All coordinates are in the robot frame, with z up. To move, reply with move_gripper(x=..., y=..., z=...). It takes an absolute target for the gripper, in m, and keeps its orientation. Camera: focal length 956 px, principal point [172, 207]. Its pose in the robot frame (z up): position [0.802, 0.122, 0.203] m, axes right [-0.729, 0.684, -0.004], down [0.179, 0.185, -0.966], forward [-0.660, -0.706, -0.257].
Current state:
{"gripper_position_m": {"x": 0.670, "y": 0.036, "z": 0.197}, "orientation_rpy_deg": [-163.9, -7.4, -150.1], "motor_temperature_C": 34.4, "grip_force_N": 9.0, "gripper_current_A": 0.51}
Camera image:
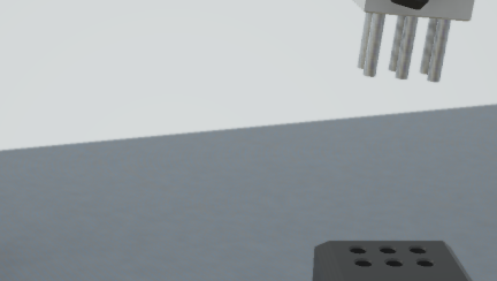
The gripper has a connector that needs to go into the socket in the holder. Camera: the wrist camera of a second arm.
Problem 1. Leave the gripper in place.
move_gripper(x=0.670, y=0.036, z=0.197)
